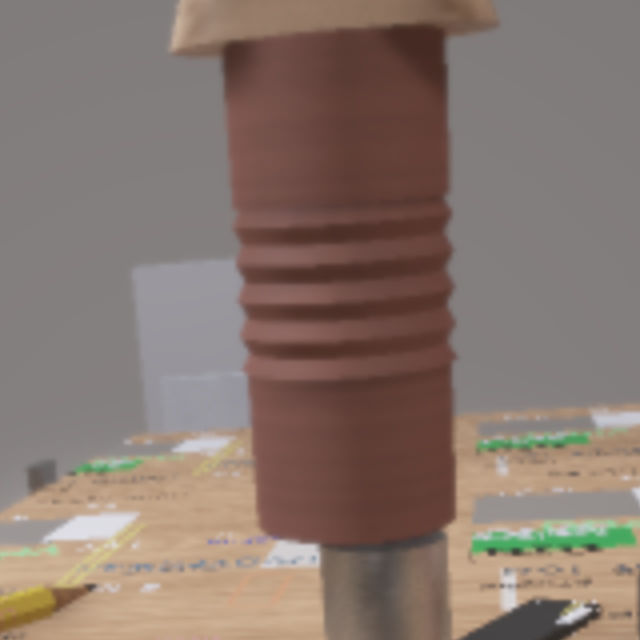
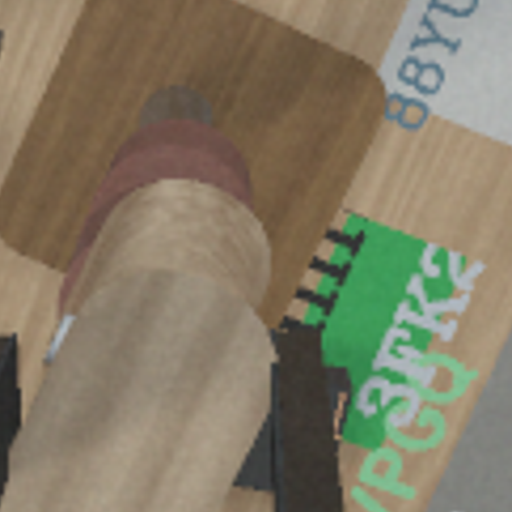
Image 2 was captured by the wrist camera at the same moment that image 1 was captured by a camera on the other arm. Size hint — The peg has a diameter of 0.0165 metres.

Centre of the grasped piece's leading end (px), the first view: (356, 520)
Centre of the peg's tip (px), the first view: (382, 538)
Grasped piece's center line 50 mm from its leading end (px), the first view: (336, 110)
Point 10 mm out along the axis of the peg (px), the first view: (377, 461)
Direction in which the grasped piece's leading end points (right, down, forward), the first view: [0.07, 0.96, 0.26]
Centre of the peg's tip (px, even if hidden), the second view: (176, 202)
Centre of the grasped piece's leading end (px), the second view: (178, 189)
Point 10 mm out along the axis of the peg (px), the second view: (176, 220)
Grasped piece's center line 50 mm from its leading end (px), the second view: (160, 296)
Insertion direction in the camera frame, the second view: [-0.07, -0.20, 0.98]
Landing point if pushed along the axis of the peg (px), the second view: (178, 185)
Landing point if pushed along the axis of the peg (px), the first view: (358, 540)
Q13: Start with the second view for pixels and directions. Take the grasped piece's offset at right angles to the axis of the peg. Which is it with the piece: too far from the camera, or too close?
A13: Too close to the camera, 3.1 mm.
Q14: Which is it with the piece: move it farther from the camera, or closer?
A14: Move it farther from the camera, 3.1 mm.
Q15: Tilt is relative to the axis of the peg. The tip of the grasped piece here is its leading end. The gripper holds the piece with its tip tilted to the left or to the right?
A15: The tip is tilted to the right.
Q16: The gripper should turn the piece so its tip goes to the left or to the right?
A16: So the tip goes to the left.
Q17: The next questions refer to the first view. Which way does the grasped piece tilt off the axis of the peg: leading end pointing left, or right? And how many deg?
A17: Left, 1°
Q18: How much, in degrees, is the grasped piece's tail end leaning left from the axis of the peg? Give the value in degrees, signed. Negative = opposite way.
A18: -1
